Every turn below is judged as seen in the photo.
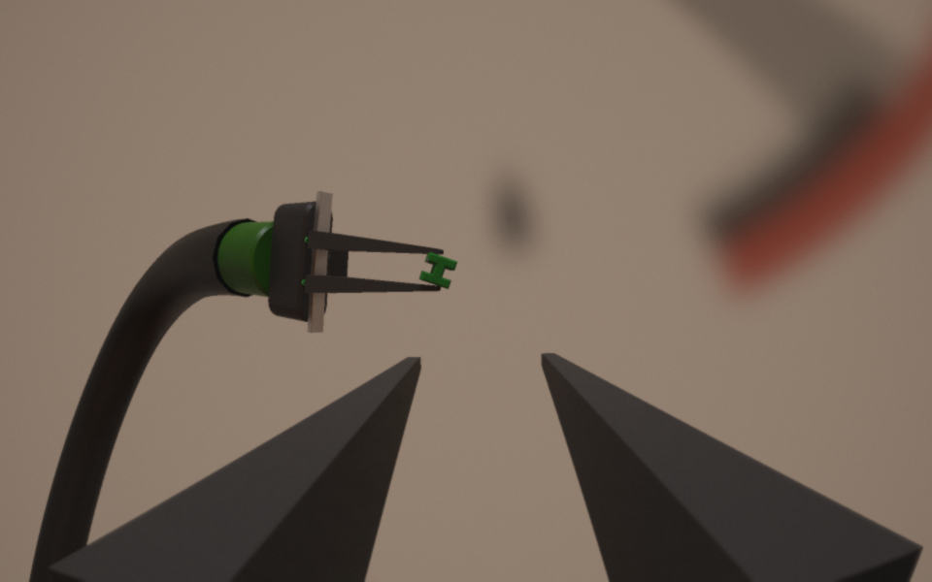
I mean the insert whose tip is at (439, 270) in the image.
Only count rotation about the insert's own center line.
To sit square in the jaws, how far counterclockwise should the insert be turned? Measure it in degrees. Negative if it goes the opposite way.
15
